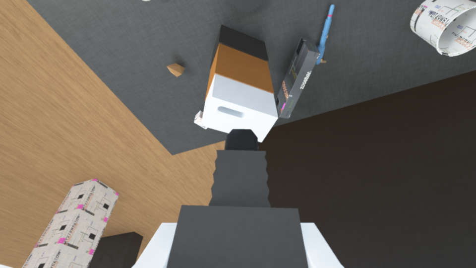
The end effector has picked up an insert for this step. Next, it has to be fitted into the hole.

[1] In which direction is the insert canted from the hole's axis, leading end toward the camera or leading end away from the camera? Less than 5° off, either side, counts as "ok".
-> ok

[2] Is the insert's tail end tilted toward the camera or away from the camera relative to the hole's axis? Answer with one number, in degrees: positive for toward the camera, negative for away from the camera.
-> 2

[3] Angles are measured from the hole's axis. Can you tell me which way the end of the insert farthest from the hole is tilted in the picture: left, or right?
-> Left

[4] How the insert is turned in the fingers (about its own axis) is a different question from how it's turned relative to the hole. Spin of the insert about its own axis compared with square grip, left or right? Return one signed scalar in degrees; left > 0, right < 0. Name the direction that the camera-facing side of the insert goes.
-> 0

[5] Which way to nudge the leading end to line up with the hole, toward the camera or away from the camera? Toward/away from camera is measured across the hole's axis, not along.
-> away

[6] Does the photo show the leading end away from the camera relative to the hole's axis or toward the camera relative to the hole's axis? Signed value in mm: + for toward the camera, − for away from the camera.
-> 5.2

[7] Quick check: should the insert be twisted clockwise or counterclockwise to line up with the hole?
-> clockwise
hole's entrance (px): [231, 113]
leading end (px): [241, 130]
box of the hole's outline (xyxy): [217, 106, 246, 119]
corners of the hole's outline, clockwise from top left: [219, 106], [246, 114], [243, 119], [217, 111]
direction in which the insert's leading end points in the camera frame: [0.03, -0.68, 0.73]
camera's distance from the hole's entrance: 18.3 cm
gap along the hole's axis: 26.4 mm
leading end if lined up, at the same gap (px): [231, 135]
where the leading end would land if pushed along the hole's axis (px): [241, 108]
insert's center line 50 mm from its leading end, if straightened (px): [243, 191]
